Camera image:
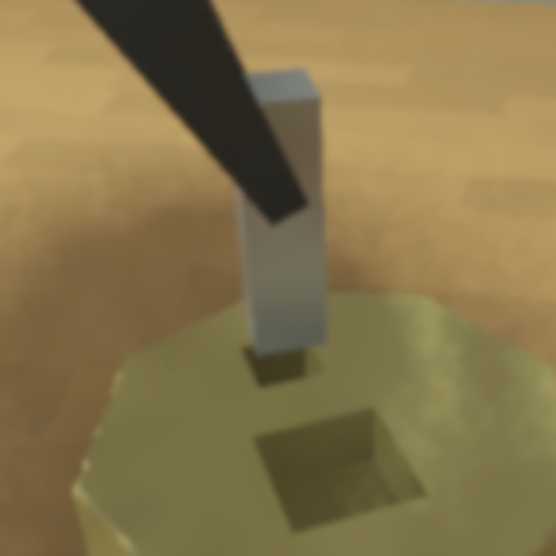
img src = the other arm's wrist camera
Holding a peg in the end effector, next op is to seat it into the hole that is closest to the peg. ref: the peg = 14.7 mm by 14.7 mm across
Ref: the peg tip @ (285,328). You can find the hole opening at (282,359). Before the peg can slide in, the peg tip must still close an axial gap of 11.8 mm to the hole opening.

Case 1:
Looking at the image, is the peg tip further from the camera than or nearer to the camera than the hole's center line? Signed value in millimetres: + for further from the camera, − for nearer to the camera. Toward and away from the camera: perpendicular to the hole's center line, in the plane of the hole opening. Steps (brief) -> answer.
Leading end at (285,328), hole at (282,359)
Gap along the axis ≈ 11.8 mm
Pushed straight in, it lands at (287,372)
Its miss has a component of 13.2 px nearer to the camera
Scale that way ≈ 2.91 px/mm
Offset = 13.2 / 2.91 = 4.5 mm
So: -4.5

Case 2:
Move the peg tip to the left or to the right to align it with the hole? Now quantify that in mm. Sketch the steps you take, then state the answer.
Leading end at (285,328), hole at (282,359)
Gap along the axis ≈ 11.8 mm
Pushed straight in, it lands at (287,372)
Its miss has a component of 3.7 px to the right
Scale that way ≈ 4.65 px/mm
Offset = 3.7 / 4.65 = 0.8 mm
So: left, 0.8 mm

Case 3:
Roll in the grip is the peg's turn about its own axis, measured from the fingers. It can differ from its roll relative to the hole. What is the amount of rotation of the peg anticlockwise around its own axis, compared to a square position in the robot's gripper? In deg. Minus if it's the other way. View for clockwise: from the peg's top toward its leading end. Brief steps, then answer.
Across its leading end, its midline runs from (250,333) to (319,323)
Square in the fingers, that would run from (250,333) to (319,323)
So it's rolled about 0°
So: 0

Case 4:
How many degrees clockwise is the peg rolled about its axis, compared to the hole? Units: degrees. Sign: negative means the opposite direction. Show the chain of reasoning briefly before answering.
Across its leading end, its midline runs from (250,333) to (319,323)
Matched to the hole, that would run from (250,336) to (318,320)
So it's rolled about 7° clockwise
So: 7

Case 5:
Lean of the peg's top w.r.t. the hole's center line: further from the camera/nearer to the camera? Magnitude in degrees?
0 degrees

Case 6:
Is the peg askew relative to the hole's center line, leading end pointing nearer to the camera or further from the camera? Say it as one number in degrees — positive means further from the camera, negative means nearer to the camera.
0

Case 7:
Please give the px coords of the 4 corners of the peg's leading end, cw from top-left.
(244,313), (312,303), (327,344), (255,354)

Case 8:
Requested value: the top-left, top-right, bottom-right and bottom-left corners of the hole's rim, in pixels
(240,347), (304,332), (327,372), (259,389)

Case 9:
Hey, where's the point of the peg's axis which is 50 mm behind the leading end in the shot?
(272,98)

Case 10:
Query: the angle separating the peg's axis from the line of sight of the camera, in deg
54 degrees

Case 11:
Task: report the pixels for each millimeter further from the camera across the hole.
2.9

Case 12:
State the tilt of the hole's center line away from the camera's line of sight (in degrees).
52 degrees
